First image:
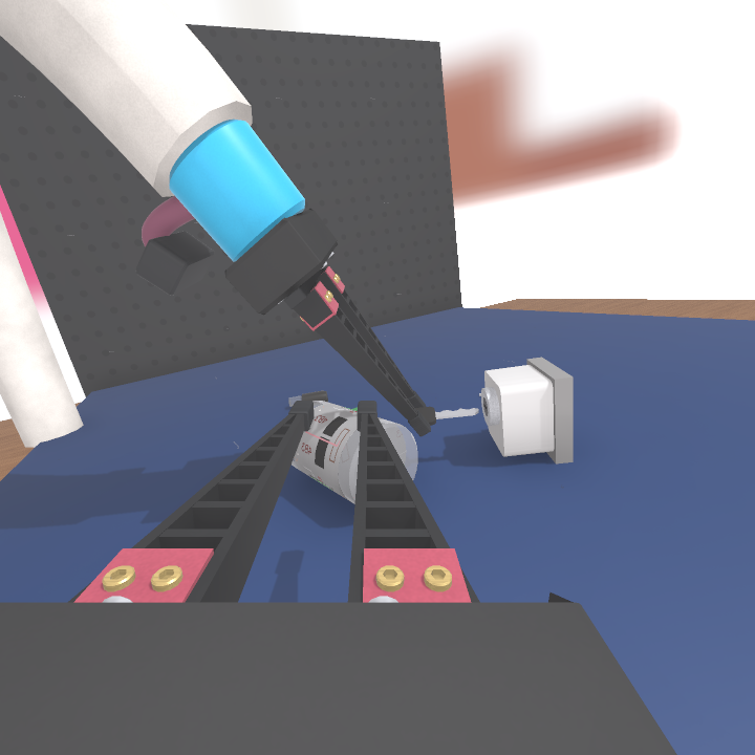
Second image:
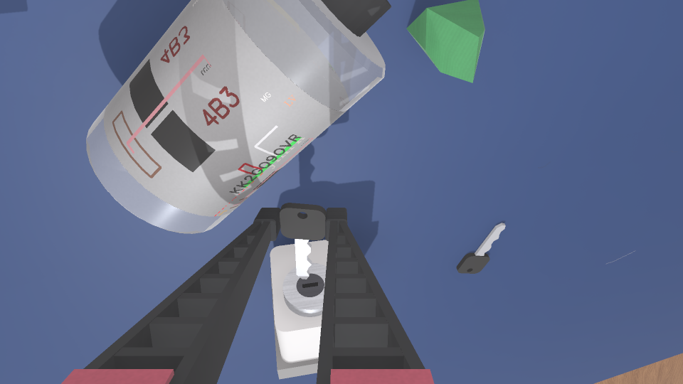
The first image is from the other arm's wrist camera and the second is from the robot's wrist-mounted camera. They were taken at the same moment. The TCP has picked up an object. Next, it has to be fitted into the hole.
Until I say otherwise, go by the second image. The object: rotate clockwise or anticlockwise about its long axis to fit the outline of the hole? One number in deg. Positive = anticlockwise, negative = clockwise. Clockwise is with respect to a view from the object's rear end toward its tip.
14

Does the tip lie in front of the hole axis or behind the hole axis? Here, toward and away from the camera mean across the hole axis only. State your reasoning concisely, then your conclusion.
The second image: tip at (304, 277), hole at (310, 285)
The first image: tip at (478, 410), hole at (485, 406)
Let g be the gap along the axis, d the offset away from the second image's camera, and s the offset to the right in the second image
s ≈ -2.4 mm
In the second image it looks 3.7 mm out along the axis: 0.56 g + 0.83 d + 0.01 s = 3.7
In the first image it looks 4.9 mm out along the axis: 0.98 g + 0.08 d + 0.16 s = 4.9
Solving: g = 5.3 mm, d = 0.9 mm
Final answer: Behind

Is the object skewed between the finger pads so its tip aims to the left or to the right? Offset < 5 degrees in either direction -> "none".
none

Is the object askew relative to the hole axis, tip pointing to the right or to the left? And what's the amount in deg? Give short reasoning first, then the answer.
Tip at (304, 277)
30 mm back along its center line: (303, 235)
If it were straight, that would be at (300, 235)
The difference has a component of 2.7 px to the right
At about 2.42 px/mm, that's 2.7 / 2.42 = 1.1 mm
Its rear end leans asin(1.1 / 30) = 2° that way, so its tip points to the left
Final answer: Left, 2 degrees

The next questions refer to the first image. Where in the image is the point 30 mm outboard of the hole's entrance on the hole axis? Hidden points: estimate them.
(441, 412)

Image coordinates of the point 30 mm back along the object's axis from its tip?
(434, 415)

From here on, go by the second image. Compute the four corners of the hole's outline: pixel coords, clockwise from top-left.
(302, 284), (317, 282), (318, 285), (302, 288)

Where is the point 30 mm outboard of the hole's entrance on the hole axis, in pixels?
(307, 244)

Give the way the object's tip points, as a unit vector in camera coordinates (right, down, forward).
[-0.05, 0.72, 0.69]

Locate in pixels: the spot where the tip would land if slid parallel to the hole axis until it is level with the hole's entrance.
(305, 284)

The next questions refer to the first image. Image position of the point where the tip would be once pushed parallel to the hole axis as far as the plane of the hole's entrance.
(486, 409)

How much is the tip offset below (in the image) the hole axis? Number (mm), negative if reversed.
1.9

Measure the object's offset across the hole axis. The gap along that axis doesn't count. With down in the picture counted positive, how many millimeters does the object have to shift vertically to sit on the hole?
-1.9 mm
